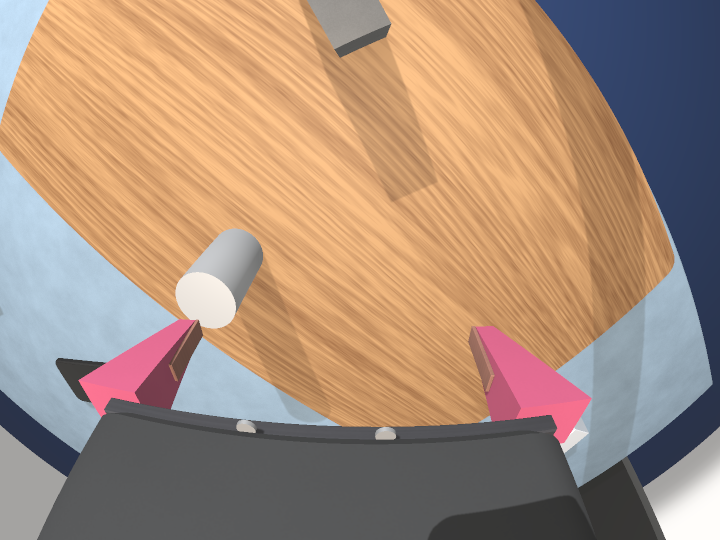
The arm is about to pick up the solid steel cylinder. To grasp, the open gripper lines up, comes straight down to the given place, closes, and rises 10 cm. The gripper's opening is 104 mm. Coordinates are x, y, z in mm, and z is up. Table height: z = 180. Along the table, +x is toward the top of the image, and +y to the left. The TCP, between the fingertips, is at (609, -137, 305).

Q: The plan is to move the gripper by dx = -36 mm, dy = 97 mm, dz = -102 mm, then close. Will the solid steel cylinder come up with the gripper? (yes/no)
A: yes

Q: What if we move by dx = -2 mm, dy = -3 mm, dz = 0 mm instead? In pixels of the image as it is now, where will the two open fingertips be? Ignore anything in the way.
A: (208, 330) and (475, 336)

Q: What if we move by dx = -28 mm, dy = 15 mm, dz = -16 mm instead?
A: (200, 352) and (419, 360)

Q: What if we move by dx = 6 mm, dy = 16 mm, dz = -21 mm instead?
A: (183, 286) and (421, 291)

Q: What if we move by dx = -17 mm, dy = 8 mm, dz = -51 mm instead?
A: (229, 295) and (425, 299)
